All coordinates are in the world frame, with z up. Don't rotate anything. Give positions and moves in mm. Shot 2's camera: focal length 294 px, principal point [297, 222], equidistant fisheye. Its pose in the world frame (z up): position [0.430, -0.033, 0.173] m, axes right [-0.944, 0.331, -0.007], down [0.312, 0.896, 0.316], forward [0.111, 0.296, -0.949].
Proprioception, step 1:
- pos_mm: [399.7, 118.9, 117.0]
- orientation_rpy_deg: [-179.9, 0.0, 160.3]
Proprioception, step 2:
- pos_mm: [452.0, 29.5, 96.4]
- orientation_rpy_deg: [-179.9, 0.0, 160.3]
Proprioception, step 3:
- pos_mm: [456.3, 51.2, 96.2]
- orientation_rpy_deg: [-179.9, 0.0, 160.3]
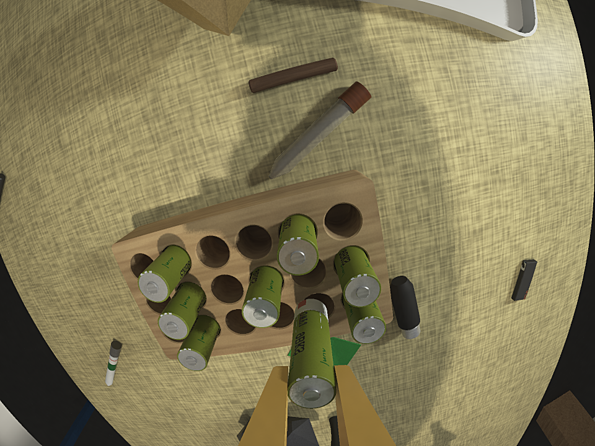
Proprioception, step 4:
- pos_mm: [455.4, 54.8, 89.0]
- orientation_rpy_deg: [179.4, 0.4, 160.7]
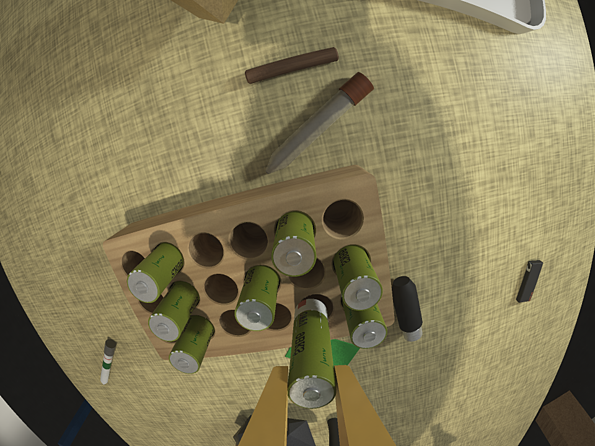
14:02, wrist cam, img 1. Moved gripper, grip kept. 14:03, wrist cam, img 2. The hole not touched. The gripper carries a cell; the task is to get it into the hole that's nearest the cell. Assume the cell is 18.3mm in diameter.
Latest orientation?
[179.4, 0.4, 160.7]
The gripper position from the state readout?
[455.4, 54.8, 89.0]
